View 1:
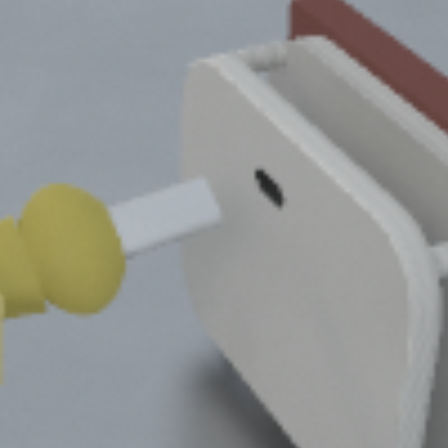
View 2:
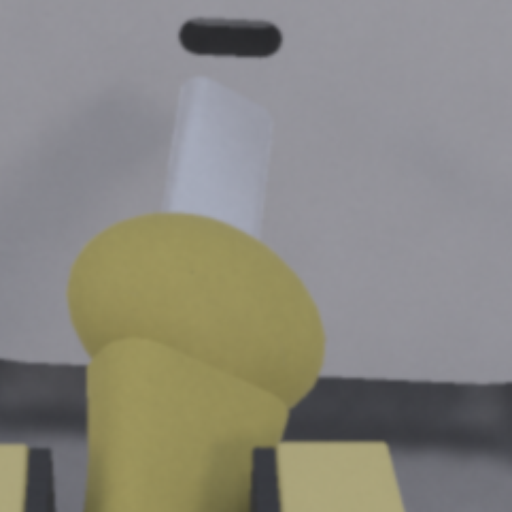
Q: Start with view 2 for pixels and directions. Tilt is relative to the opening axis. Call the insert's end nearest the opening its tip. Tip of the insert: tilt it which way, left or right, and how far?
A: 3.7° to the left

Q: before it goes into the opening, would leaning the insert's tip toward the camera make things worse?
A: yes

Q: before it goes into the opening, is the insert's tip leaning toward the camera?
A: yes

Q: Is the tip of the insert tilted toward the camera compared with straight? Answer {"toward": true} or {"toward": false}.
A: {"toward": true}

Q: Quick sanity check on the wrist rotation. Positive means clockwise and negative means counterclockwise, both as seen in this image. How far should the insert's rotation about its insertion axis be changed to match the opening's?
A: -30.3°
